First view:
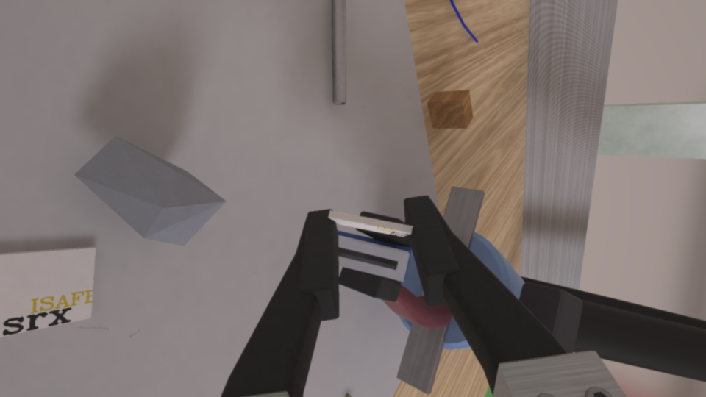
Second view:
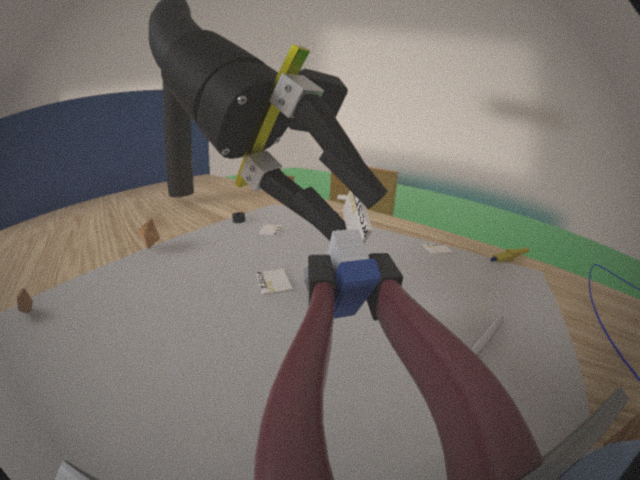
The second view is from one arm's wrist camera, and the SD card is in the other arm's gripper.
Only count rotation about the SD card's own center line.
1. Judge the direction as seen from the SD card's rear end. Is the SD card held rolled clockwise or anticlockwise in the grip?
clockwise
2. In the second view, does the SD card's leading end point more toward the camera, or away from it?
toward
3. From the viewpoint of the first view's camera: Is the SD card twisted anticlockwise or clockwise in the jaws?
clockwise
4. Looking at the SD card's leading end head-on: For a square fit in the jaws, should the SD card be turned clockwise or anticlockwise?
clockwise
